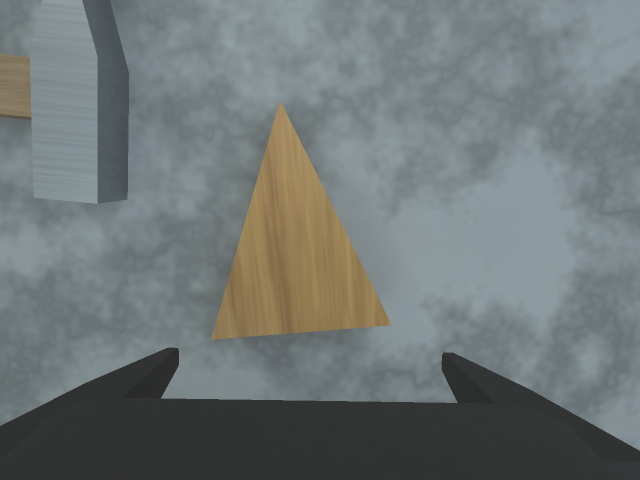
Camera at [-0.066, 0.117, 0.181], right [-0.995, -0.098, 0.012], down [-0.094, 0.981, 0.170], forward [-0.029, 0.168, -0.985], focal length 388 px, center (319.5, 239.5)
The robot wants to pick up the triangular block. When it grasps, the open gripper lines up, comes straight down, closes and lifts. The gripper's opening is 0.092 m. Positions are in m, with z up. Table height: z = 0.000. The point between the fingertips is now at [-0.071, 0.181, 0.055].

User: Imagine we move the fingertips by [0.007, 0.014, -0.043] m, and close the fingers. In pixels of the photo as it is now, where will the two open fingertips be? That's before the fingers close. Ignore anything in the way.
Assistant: [194, 338] and [391, 342]

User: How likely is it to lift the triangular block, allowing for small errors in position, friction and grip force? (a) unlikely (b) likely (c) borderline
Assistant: a

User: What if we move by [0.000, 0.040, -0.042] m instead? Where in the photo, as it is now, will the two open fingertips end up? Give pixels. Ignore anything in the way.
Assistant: [206, 392] and [400, 395]

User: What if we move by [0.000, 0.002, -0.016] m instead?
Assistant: [192, 342] and [427, 346]

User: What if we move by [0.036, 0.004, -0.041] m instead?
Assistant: [130, 315] and [333, 319]

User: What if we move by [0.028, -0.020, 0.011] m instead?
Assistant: [78, 306] and [375, 312]

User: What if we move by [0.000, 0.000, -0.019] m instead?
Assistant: [195, 334] and [426, 338]

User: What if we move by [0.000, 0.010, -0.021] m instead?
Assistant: [195, 354] and [421, 358]

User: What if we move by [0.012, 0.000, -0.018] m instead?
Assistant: [165, 332] and [398, 336]
